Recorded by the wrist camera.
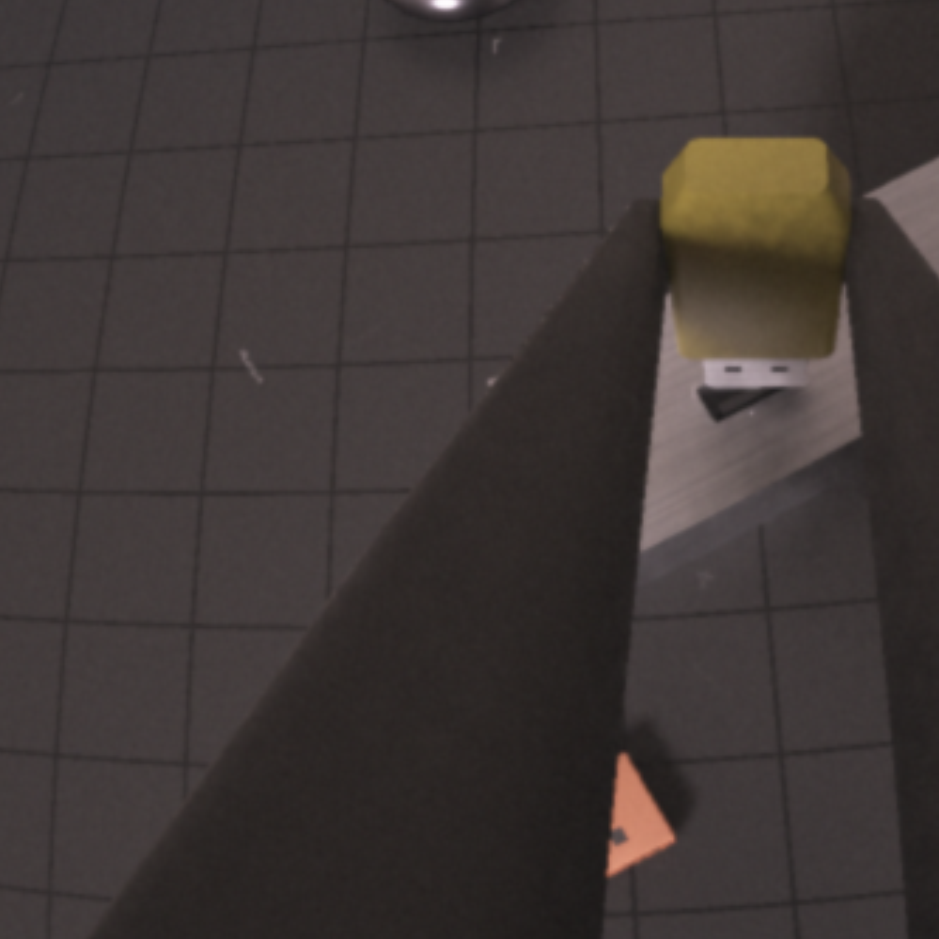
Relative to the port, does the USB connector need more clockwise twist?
No.
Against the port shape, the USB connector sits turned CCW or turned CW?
CW
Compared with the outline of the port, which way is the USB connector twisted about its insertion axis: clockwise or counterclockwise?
It's twisted clockwise.
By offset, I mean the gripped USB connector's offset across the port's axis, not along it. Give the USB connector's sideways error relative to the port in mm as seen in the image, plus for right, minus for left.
+0.7 mm
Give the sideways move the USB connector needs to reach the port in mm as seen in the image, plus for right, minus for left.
-0.7 mm
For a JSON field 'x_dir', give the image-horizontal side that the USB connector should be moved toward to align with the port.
left
